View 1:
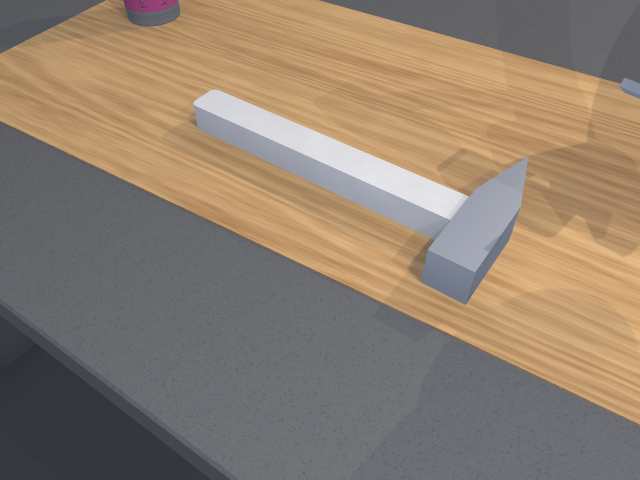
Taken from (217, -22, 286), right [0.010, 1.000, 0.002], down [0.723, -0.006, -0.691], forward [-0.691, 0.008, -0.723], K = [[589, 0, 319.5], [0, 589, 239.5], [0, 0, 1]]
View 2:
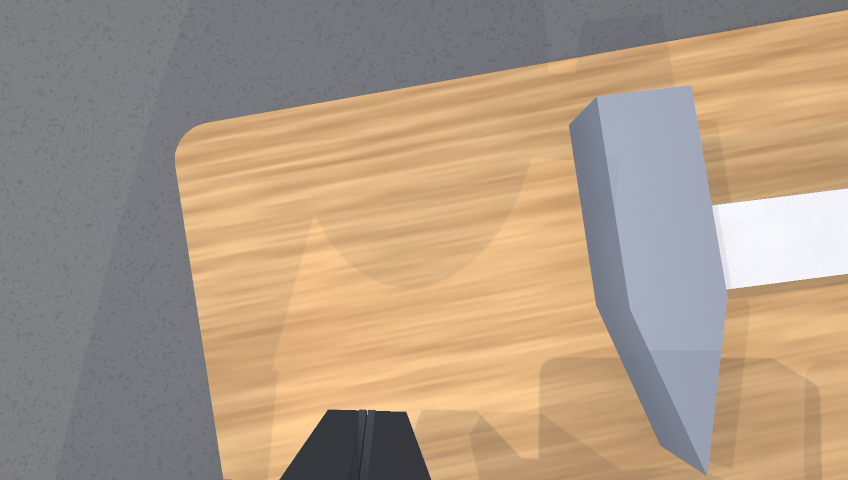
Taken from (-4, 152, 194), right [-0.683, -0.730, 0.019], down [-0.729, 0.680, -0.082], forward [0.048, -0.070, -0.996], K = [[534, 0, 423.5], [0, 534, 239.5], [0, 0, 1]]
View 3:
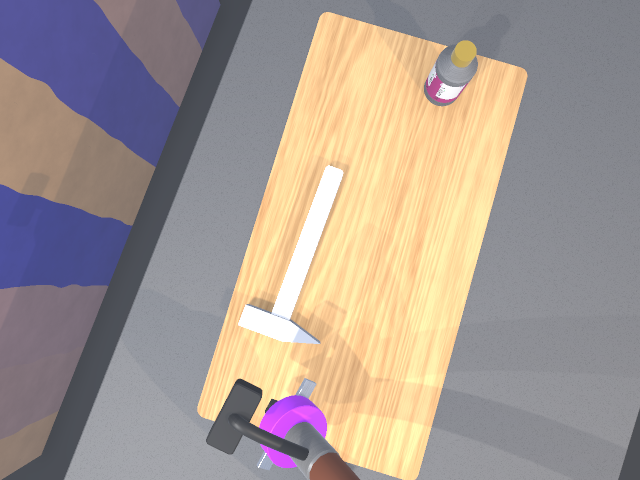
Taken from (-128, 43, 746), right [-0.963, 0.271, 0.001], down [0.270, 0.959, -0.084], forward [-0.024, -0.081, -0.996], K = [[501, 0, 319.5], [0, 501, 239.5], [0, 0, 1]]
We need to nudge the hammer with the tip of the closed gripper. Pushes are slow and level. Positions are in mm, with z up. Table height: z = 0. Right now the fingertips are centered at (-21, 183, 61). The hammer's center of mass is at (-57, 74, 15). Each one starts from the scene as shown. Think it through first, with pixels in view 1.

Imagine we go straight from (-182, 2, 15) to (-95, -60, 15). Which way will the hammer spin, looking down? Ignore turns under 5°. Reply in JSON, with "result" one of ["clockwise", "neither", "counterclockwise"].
Center of mass: (459, 222)
Path: (344, 113) to (259, 185)
Looking along the push, its line passes 131 mm right of the center of mass.
Pushing on the right turns it counterclockwise.
Answer: {"result": "counterclockwise"}

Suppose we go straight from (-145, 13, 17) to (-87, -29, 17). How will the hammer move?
Center of mass: (459, 222)
Path: (360, 138) to (303, 190)
Looking along the push, its line passes 101 mm right of the center of mass.
Pushing on the right turns it counterclockwise.
Answer: It slides, and turns counterclockwise by about 30° (seen from above).
